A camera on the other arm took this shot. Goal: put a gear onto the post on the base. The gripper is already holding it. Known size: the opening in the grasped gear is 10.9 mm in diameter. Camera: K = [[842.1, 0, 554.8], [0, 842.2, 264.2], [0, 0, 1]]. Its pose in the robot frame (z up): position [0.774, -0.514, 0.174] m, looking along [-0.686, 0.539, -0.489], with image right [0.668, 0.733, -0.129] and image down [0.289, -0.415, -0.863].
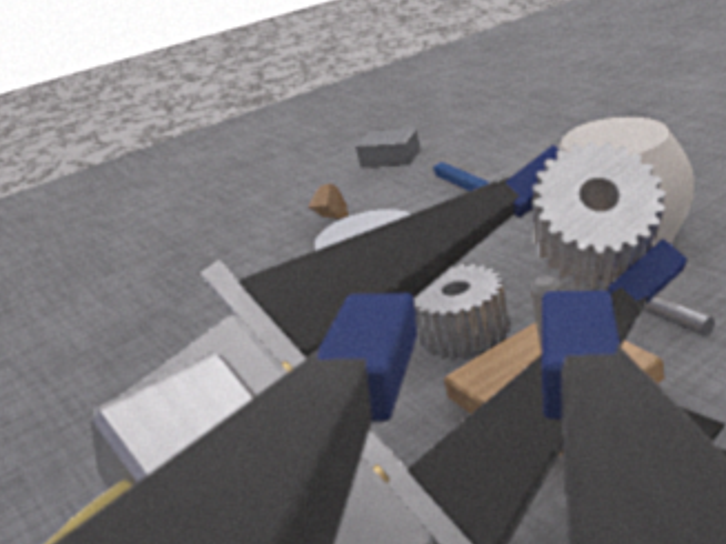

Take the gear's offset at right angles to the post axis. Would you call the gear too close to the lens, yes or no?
Yes

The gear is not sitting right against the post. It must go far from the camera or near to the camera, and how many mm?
Far from the camera, by 13.0 mm.

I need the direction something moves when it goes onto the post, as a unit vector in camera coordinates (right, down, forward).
[0.13, 0.86, 0.49]

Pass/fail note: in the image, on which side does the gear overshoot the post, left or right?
Right

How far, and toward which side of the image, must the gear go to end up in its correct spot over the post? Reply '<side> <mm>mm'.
left 16.3mm

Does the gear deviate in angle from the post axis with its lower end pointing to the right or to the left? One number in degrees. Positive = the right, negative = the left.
-7

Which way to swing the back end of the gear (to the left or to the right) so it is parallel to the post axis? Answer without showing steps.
Left

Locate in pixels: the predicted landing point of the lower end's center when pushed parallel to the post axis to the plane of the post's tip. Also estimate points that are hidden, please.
(600, 295)

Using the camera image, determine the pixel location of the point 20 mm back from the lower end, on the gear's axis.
(599, 194)

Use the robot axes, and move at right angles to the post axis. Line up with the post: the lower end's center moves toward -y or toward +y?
-y

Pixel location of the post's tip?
(544, 280)

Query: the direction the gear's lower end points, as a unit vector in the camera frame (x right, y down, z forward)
[-0.04, 0.47, 0.88]

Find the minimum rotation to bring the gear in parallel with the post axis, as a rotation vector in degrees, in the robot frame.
[-15, -30, 0]

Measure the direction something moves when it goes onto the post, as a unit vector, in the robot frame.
[0.00, 0.00, -1.00]

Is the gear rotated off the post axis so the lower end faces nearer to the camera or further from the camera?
Further

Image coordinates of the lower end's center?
(593, 233)

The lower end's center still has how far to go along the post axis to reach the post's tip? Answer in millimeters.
20.8 mm
